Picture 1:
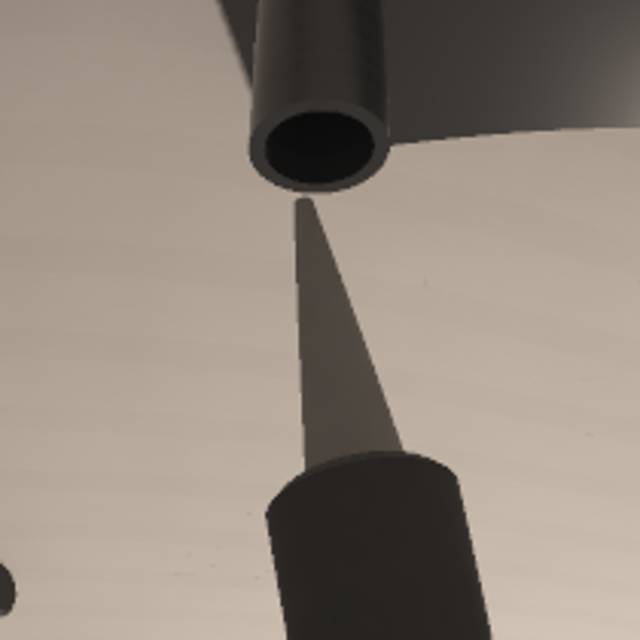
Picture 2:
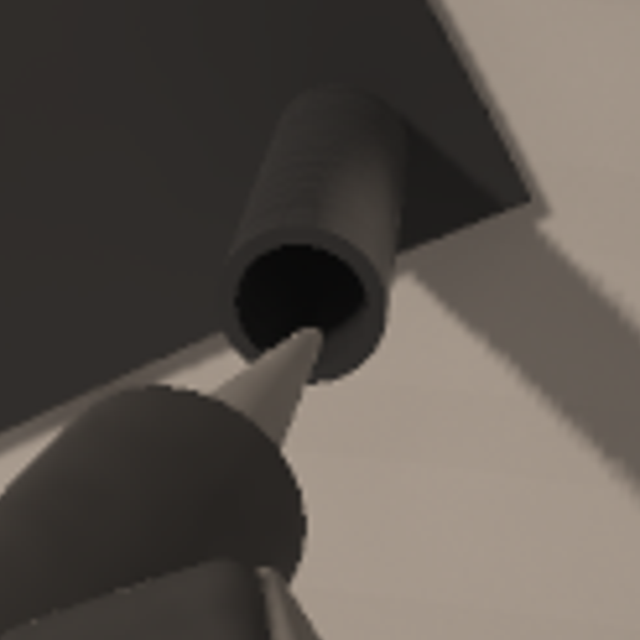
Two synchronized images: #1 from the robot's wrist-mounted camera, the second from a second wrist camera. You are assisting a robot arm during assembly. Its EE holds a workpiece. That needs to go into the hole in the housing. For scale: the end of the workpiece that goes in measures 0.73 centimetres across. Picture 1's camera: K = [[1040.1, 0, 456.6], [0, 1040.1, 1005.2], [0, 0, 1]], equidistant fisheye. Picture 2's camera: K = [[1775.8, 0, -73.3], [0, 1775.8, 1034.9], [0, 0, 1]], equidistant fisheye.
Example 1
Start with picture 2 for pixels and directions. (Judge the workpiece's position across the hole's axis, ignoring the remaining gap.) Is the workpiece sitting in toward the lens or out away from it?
in
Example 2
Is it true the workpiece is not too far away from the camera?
Yes
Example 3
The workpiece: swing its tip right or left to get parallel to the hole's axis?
Left
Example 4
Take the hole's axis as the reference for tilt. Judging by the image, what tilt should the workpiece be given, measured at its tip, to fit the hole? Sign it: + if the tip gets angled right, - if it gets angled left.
-9°
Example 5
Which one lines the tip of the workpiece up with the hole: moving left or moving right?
Left
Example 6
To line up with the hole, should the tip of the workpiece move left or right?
Left
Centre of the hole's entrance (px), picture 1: x=319, y=148
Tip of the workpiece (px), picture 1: x=303, y=202
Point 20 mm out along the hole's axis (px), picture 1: x=320, y=327
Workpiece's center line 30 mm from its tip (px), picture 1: x=369, y=538
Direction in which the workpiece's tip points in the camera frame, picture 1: [-0.19, -0.98, -0.09]
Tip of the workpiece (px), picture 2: x=310, y=338
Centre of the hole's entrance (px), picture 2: x=301, y=306
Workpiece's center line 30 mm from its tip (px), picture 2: x=155, y=535
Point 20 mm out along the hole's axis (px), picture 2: x=269, y=433
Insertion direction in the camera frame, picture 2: [0.26, -0.69, 0.68]
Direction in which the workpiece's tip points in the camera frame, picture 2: [0.42, -0.63, 0.66]
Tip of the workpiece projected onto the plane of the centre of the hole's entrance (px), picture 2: x=319, y=301
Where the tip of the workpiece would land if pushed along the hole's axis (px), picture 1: x=303, y=149
